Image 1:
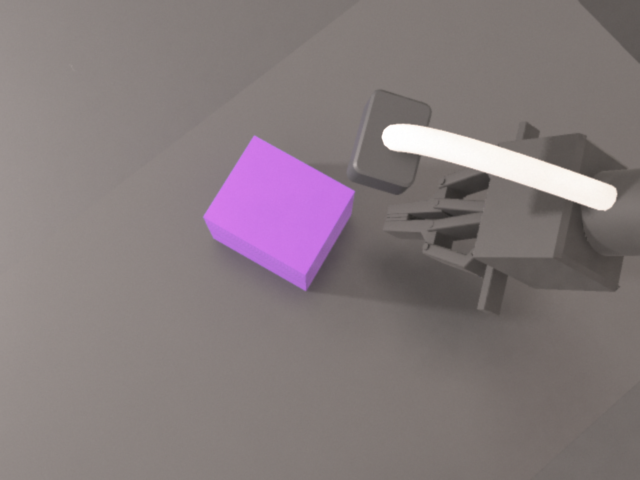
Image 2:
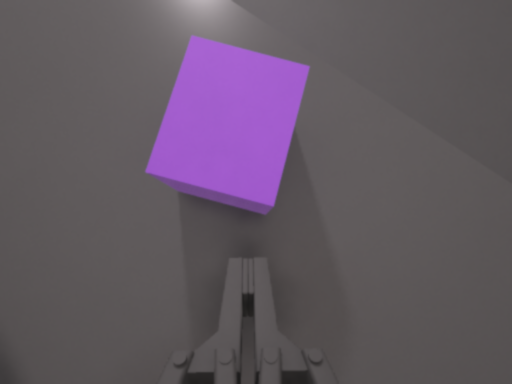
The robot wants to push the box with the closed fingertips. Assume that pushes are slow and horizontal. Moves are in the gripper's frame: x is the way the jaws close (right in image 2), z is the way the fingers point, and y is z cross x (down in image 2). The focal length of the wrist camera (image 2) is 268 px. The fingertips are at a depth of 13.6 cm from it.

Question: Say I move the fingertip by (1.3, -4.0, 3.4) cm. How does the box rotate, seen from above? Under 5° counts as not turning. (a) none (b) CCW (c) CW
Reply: b

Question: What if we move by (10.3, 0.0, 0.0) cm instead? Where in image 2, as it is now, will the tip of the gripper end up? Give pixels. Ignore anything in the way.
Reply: (445, 268)

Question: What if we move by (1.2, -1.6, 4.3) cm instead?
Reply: (267, 198)
